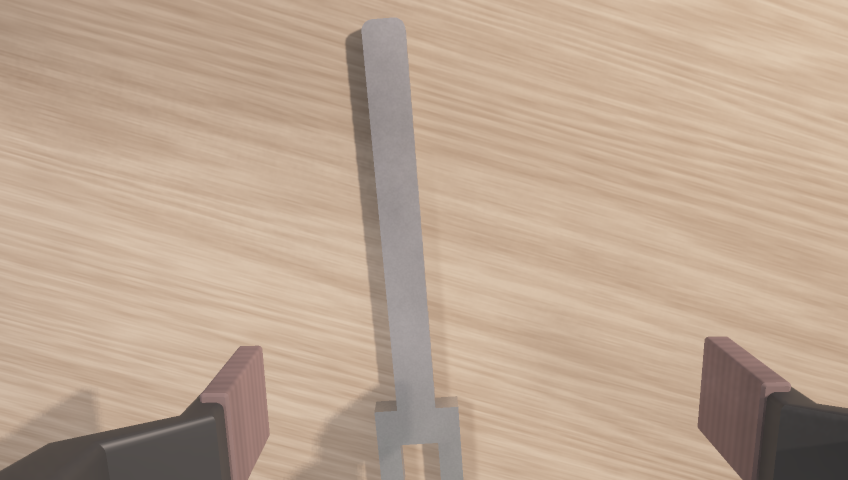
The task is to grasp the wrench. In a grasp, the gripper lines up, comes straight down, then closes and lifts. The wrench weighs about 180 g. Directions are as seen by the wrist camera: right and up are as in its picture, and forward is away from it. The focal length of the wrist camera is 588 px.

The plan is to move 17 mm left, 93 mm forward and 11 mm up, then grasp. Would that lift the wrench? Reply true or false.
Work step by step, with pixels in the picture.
Open fingertips: [287, 295] and [531, 290]
Their height above the table: 3 mm
Way in: clear.
The fingers overlap it by 5 mm from their tips.
Width at the pads: 14 mm
Once gripped, the pads press on it head-on.
Weight: about 180 g
Center of mass: [406, 291], 1 mm horizontally from the middle of where it's gripped
The pads can hold that.
Answer: true
